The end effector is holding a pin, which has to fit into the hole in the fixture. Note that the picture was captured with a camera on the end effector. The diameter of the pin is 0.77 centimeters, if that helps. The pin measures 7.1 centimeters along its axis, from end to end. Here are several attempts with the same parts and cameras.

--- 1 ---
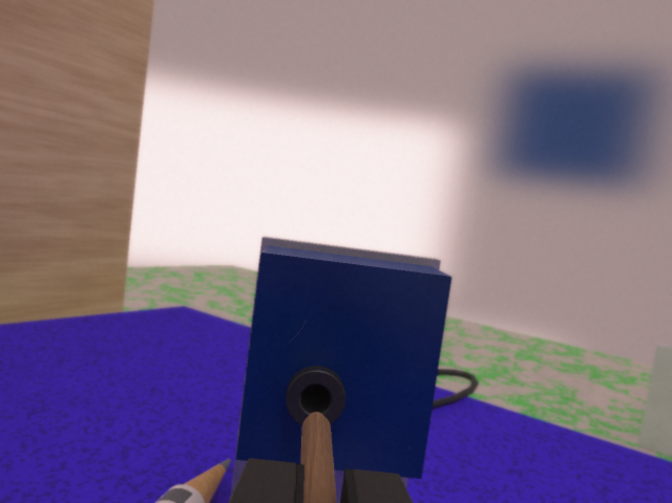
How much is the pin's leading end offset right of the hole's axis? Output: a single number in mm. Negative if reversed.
0
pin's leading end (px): (316, 421)
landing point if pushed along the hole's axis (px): (315, 399)

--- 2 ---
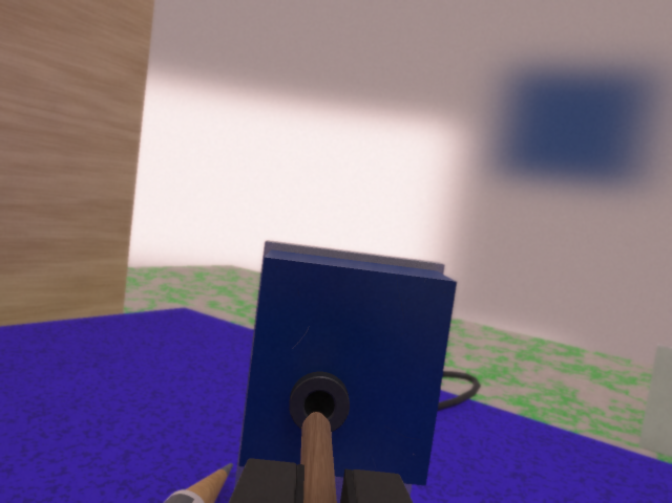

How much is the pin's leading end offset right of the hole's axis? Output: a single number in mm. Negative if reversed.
-1
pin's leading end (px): (316, 421)
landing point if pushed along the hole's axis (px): (315, 402)

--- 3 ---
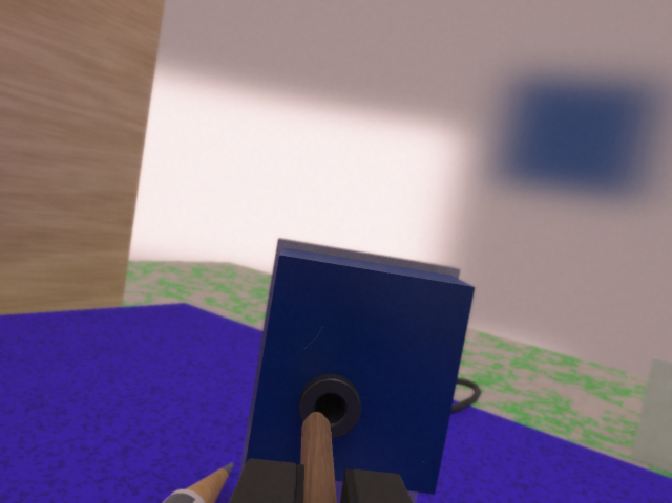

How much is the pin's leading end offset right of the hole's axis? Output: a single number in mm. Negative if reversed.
-4
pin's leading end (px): (316, 421)
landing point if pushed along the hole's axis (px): (315, 406)

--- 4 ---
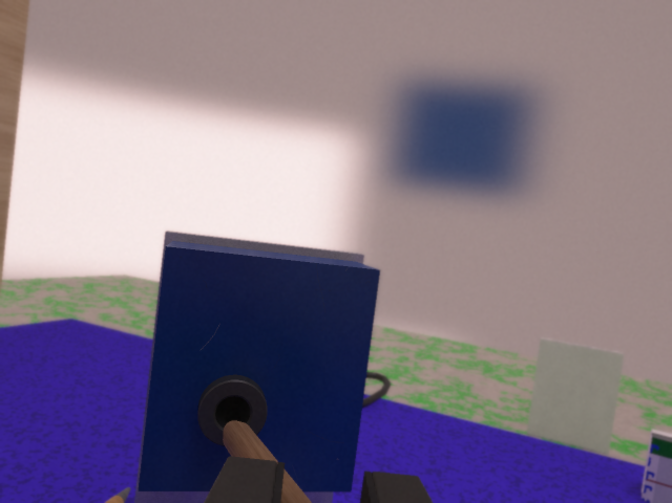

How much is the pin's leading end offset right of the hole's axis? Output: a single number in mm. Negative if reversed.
0
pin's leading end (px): (232, 430)
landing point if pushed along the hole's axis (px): (232, 429)
